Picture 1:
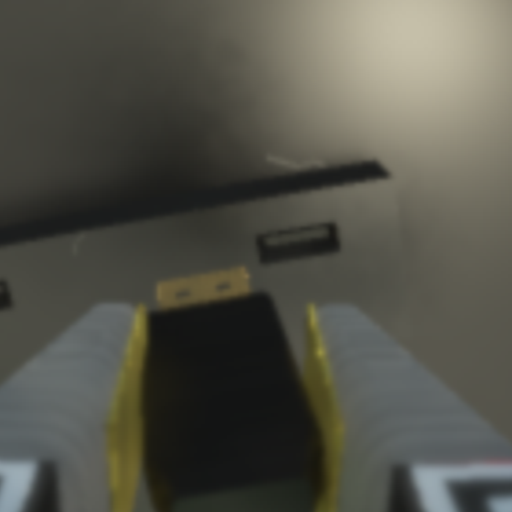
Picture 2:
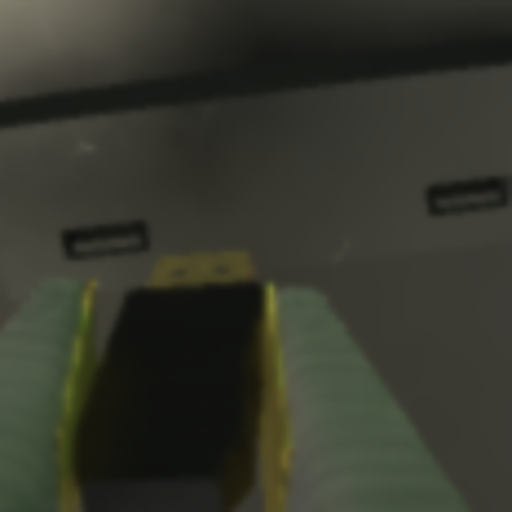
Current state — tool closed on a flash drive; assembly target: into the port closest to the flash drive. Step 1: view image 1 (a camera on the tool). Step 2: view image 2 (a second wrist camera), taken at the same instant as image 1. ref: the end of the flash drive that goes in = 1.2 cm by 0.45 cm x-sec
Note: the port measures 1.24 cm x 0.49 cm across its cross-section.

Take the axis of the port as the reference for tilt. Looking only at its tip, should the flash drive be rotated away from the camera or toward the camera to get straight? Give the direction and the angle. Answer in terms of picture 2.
Toward the camera, 2°

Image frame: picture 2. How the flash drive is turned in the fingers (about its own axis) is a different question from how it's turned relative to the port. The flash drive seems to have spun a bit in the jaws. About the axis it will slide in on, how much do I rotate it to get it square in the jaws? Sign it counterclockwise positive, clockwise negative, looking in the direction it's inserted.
-9°

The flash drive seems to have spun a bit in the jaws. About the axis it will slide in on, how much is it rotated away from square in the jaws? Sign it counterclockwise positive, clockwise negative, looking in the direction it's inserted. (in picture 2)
9°

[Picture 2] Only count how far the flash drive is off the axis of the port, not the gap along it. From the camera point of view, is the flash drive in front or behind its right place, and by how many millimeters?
In front, 4.0 mm

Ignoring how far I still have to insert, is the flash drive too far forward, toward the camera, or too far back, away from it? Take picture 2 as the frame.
It's too far forward.

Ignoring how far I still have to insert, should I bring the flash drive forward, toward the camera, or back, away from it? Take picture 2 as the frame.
I should bring it back.

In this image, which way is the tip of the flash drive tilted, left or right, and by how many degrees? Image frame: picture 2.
Right, 5 degrees

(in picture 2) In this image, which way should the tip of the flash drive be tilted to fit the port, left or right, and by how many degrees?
Left, 5 degrees

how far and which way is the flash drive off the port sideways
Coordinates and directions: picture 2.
13.9 mm right

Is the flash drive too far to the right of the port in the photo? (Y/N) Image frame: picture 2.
Y

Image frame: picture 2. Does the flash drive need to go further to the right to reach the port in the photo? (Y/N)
N
